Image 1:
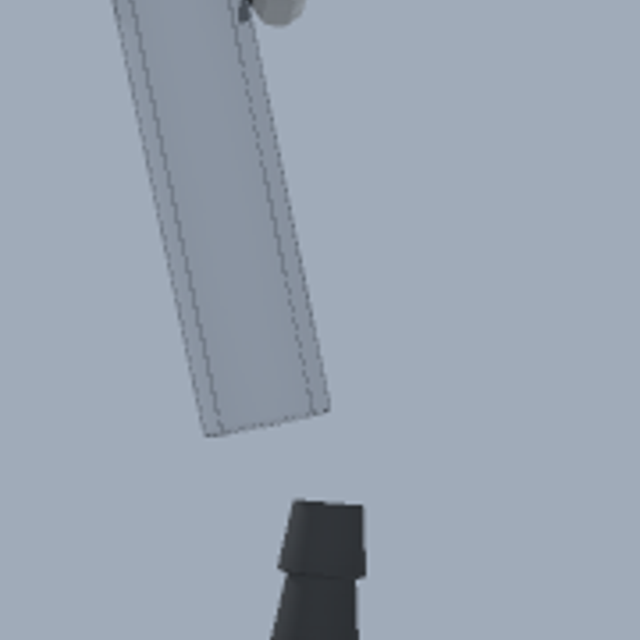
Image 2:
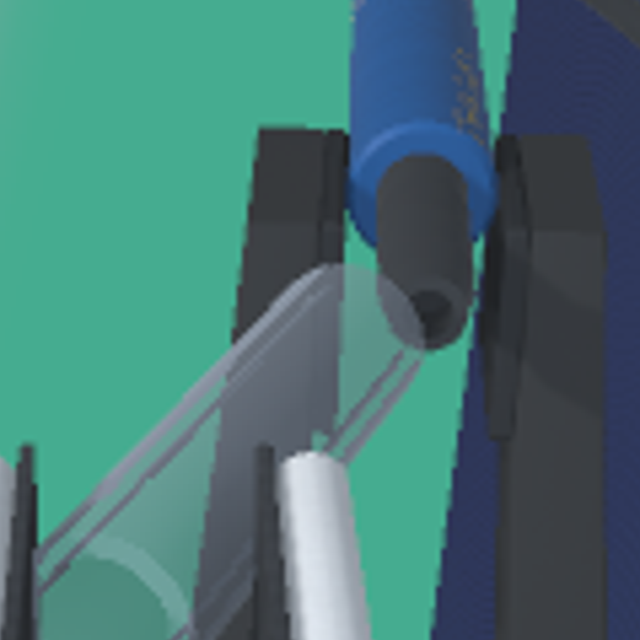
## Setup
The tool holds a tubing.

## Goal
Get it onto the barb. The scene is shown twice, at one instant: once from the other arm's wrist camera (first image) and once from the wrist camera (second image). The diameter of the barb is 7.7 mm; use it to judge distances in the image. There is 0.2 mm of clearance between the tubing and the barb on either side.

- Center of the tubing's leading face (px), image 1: [267, 424]
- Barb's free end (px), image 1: [328, 502]
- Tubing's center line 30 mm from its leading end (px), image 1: [194, 68]
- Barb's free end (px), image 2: [427, 314]
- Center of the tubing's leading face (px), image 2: [350, 336]
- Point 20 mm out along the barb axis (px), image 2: [433, 429]
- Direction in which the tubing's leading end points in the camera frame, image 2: [0.37, -0.45, 0.81]
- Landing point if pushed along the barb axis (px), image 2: [350, 304]
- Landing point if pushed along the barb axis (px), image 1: [261, 496]
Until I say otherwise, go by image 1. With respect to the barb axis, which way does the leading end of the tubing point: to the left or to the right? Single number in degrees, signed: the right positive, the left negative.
17
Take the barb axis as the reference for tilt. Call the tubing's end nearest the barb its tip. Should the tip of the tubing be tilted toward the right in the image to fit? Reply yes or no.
no
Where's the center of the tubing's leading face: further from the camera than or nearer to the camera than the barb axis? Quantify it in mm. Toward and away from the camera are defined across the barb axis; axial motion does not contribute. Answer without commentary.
Further, 0.1 mm
